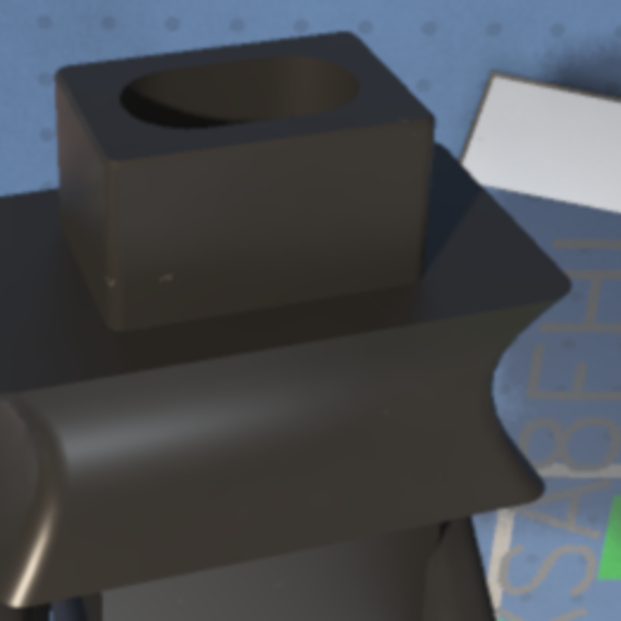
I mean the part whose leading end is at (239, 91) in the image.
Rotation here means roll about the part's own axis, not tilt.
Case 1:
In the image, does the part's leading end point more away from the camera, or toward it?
Toward
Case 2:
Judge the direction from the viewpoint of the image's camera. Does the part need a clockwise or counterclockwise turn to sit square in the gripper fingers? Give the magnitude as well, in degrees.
Clockwise, 16.2°
